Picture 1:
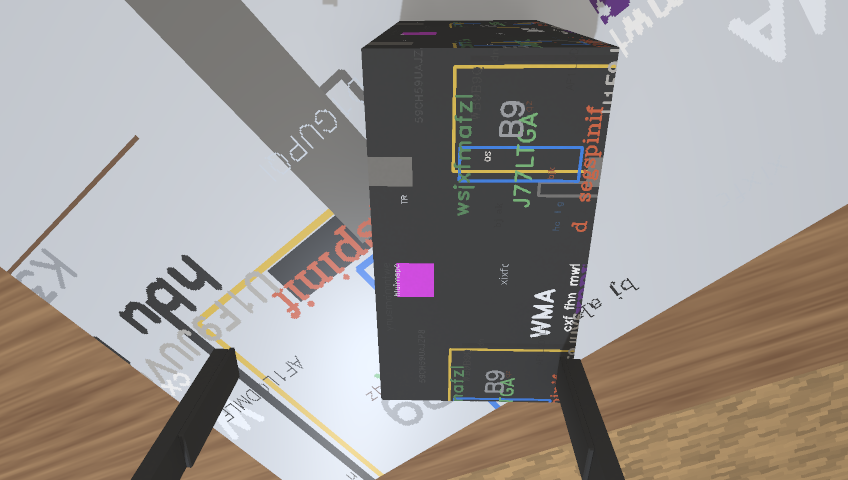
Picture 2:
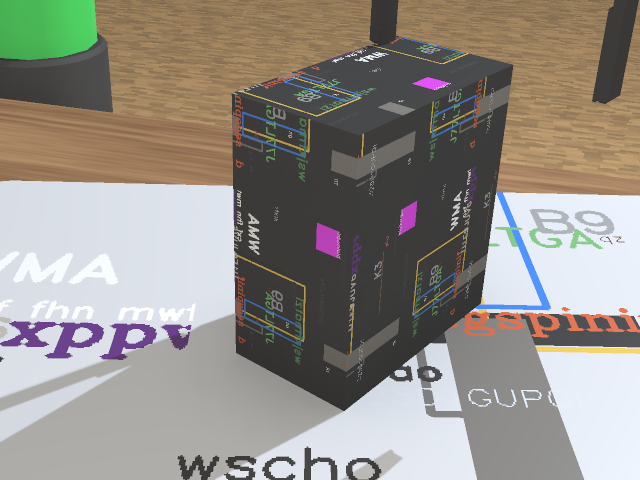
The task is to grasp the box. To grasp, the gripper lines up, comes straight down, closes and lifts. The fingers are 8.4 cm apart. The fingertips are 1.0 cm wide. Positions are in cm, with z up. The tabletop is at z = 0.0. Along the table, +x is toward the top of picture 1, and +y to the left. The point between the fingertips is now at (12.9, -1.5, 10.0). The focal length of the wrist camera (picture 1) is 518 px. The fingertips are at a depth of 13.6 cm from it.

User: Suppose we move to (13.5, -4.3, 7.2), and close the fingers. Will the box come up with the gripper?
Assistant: Yes

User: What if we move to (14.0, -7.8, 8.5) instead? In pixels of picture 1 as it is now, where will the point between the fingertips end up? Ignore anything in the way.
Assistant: (626, 303)

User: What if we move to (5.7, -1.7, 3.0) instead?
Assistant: (416, 390)

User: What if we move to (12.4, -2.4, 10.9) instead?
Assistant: (427, 403)
